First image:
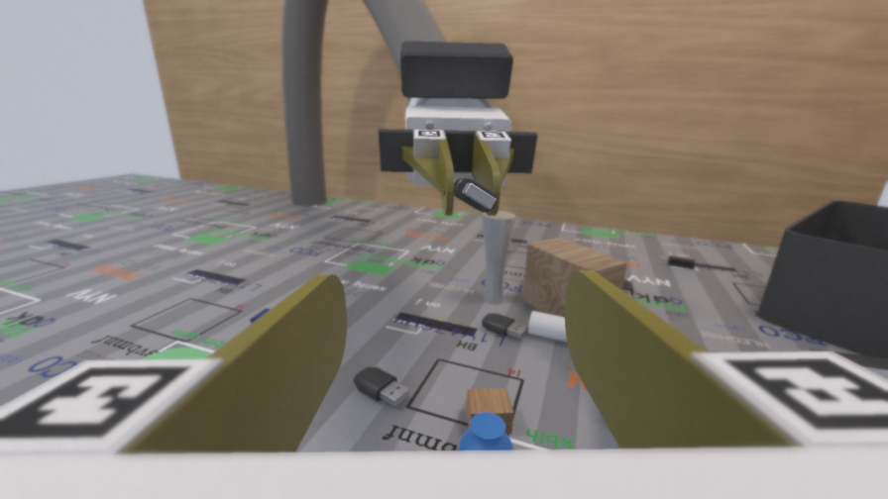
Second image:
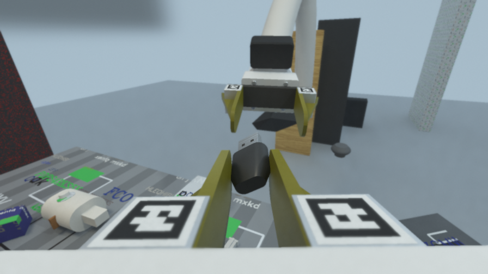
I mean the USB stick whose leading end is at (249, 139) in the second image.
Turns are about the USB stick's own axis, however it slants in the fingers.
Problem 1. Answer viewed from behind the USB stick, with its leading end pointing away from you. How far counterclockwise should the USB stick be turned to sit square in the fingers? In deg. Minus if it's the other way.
-31
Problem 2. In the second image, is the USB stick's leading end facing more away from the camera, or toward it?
away
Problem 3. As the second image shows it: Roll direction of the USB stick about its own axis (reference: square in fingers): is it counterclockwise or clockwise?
counterclockwise
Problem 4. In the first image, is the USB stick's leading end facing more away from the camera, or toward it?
toward
